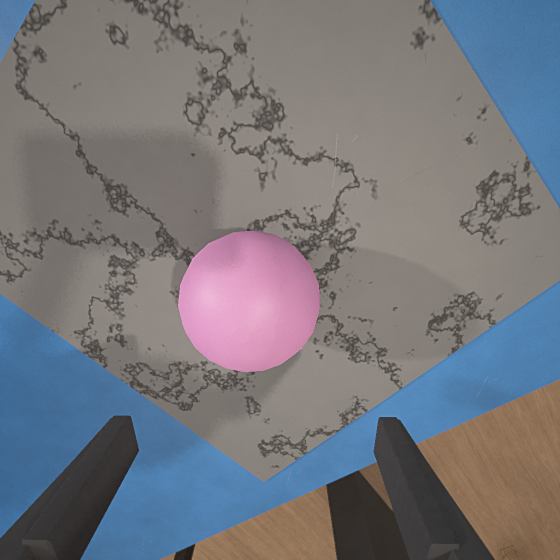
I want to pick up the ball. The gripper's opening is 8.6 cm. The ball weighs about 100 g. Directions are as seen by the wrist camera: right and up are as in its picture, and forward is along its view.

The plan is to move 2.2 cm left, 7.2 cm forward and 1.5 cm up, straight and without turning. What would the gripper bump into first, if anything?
Nothing

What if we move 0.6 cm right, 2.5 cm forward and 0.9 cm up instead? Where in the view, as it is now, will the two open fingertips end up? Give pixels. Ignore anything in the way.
(179, 381) and (369, 382)

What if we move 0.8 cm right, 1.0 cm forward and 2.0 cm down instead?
(170, 469) and (387, 470)

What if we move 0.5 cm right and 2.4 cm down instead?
(149, 499) and (388, 501)

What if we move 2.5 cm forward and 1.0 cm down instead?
(164, 425) and (356, 426)

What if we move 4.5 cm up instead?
(136, 308) and (375, 308)

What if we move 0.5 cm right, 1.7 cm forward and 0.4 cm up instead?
(170, 400) and (373, 401)

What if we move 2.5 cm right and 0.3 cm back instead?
(203, 438) and (451, 439)

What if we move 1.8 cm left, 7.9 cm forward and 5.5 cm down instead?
(172, 449) and (304, 450)
